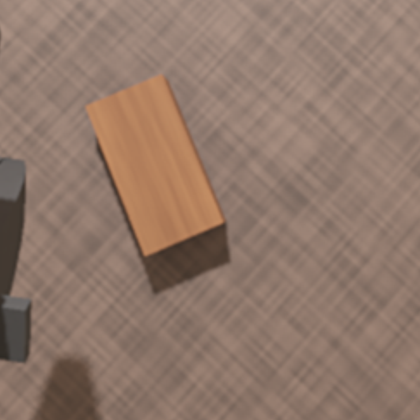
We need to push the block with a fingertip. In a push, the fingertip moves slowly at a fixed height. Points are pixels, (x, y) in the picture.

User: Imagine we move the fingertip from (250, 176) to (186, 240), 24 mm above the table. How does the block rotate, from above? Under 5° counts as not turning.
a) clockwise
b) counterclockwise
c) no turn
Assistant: a
